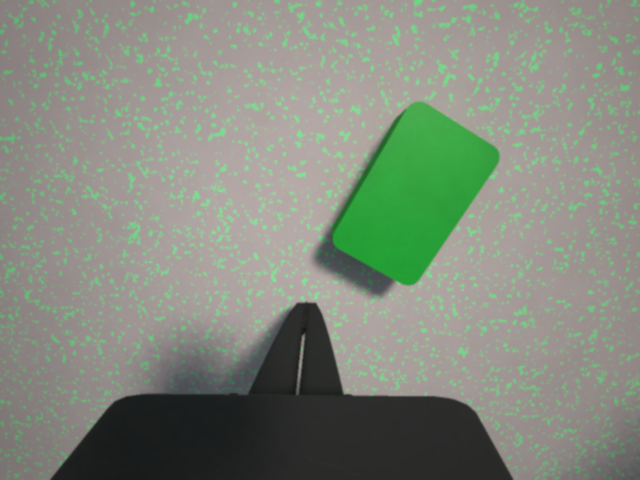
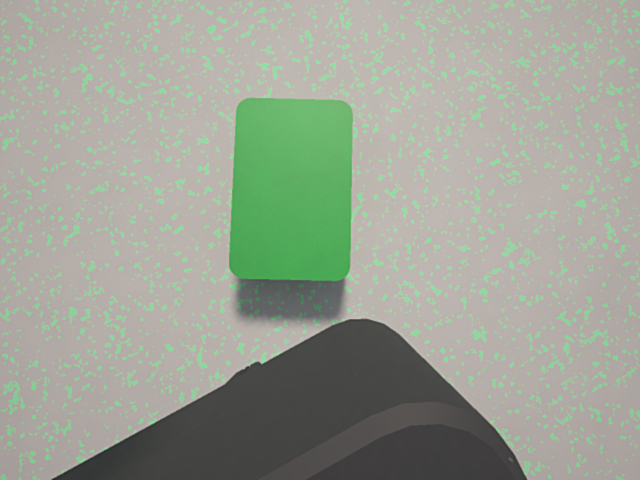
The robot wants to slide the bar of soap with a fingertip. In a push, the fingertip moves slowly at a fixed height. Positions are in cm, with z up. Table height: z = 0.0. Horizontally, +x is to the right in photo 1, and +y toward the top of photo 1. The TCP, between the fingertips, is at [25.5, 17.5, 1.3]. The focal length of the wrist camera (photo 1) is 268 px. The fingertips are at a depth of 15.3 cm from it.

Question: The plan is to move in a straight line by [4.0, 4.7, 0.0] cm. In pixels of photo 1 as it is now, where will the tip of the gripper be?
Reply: [380, 223]

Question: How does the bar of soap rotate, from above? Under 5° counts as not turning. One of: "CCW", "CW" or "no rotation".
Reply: no rotation

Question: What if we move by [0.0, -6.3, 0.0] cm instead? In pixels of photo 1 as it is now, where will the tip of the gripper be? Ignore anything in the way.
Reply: [307, 399]

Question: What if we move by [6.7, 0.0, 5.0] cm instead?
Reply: [472, 363]

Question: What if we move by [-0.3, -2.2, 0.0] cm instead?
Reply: [302, 339]

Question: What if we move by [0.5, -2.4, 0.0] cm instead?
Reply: [316, 342]

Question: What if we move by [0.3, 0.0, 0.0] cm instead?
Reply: [311, 305]

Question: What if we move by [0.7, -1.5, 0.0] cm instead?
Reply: [318, 328]
